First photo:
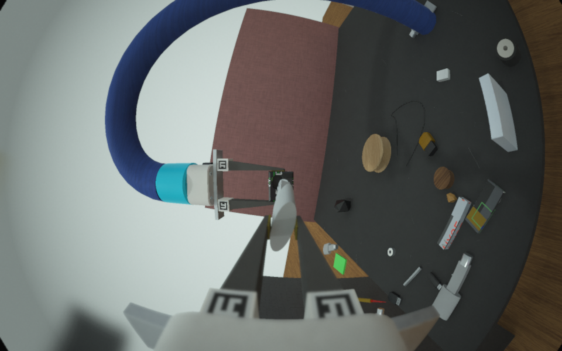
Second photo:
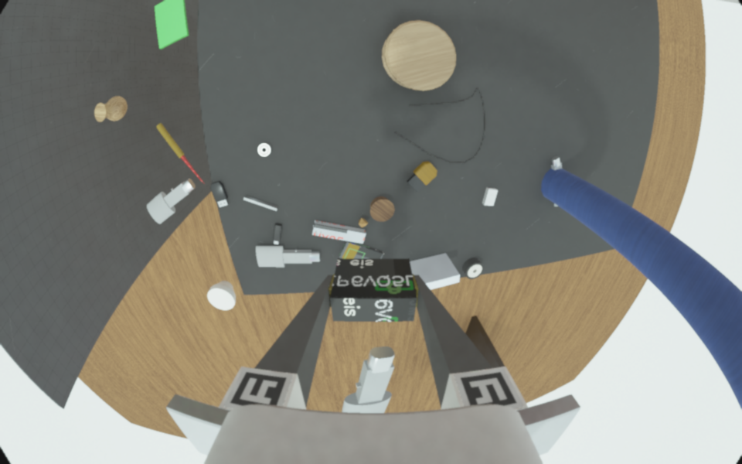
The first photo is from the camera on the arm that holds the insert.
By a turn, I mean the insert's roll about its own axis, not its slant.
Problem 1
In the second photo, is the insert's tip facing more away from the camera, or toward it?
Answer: toward
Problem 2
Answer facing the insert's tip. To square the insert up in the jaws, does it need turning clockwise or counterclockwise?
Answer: clockwise
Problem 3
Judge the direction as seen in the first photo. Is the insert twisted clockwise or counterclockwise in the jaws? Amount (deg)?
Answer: 16 degrees clockwise
